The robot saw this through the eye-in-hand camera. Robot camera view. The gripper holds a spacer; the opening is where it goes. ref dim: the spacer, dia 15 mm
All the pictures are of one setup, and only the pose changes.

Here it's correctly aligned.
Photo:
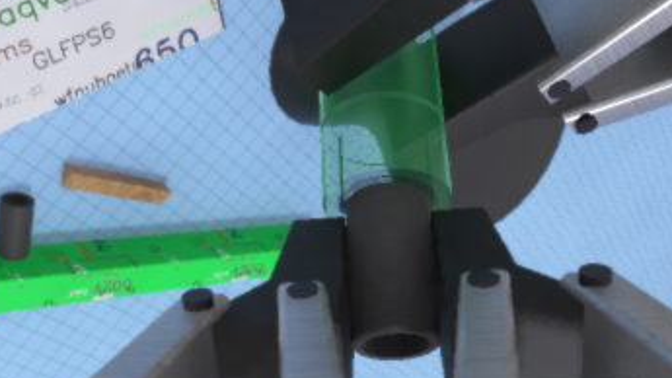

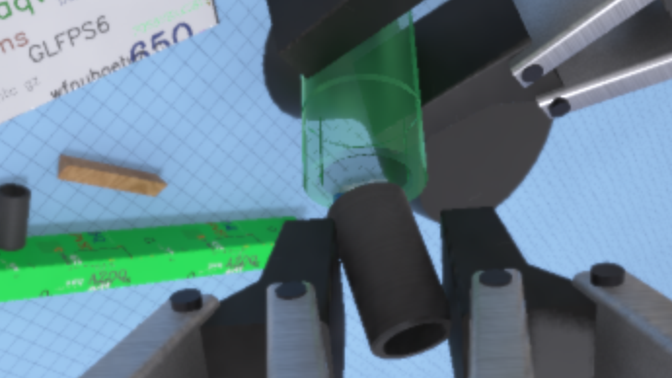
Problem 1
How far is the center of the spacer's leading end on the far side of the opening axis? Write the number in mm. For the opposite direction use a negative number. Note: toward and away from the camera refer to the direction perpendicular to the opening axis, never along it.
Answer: -2.6
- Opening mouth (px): x=364, y=182

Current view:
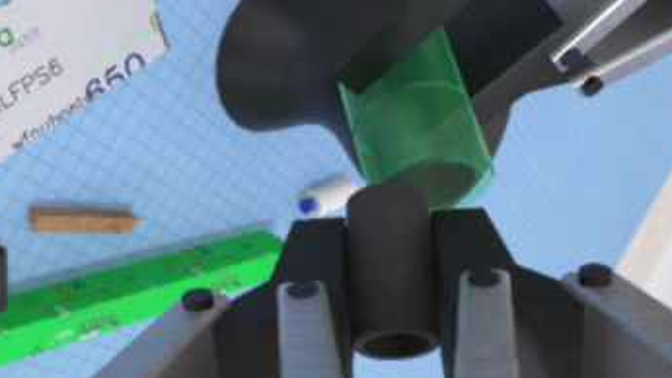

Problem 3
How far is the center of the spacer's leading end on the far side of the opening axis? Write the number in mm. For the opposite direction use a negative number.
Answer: -5.0
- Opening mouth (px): x=433, y=190

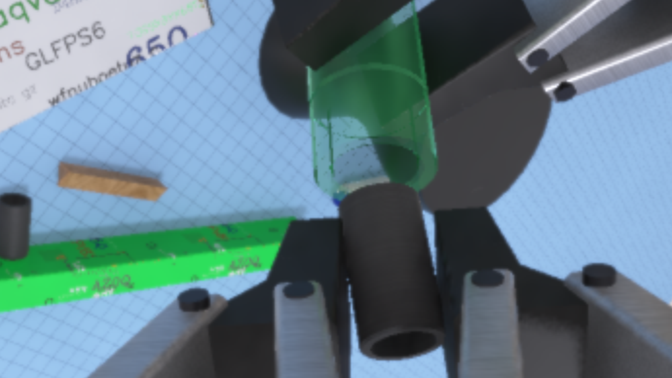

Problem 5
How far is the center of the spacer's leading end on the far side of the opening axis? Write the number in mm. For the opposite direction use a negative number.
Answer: -2.5
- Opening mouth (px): x=375, y=172

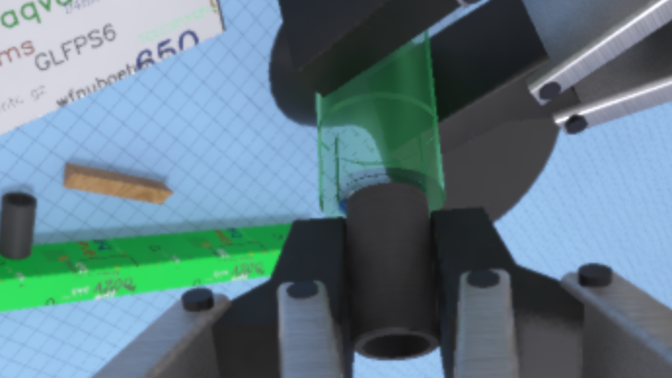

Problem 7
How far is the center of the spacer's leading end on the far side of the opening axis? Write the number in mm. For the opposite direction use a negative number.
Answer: -3.8
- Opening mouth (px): x=381, y=201

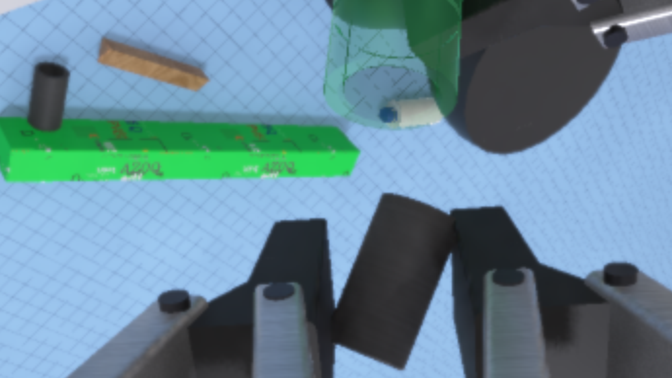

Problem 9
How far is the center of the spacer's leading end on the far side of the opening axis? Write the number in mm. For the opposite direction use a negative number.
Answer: 8.4
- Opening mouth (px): x=389, y=96

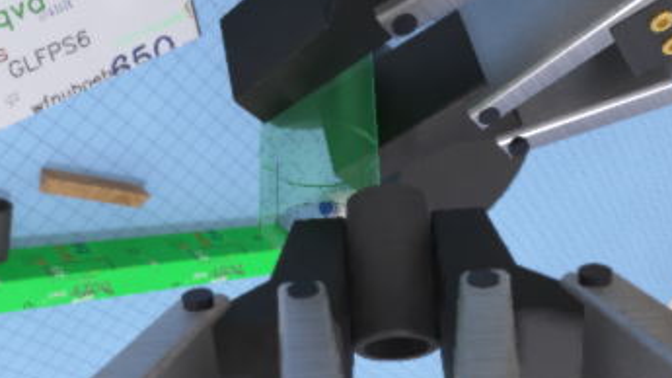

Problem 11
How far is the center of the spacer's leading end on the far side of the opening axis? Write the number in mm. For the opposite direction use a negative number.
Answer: -7.9
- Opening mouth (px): x=320, y=226

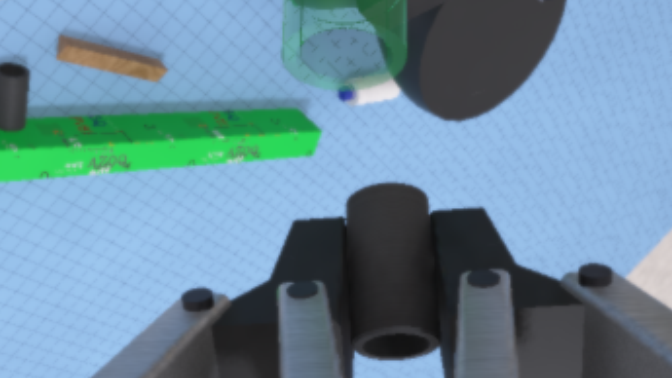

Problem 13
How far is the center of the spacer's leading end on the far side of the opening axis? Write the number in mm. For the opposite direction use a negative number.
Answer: 5.7
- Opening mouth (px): x=344, y=57
